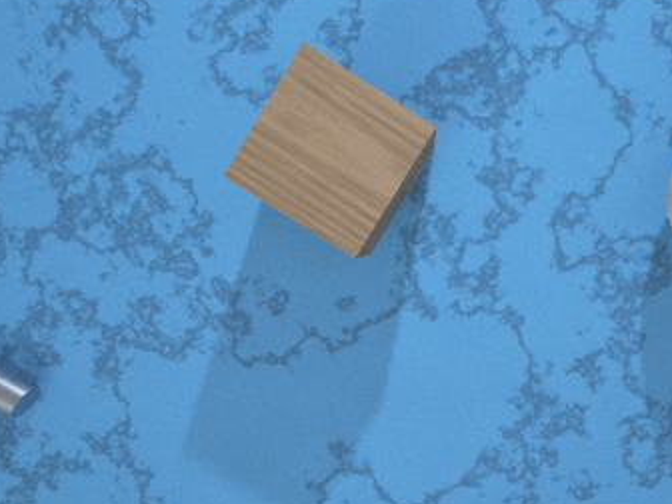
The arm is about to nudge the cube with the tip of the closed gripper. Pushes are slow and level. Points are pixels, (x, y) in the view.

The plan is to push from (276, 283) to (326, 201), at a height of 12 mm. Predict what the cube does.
It slides along with almost no turn.

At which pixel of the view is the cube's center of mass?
(340, 161)

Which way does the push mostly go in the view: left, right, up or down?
up
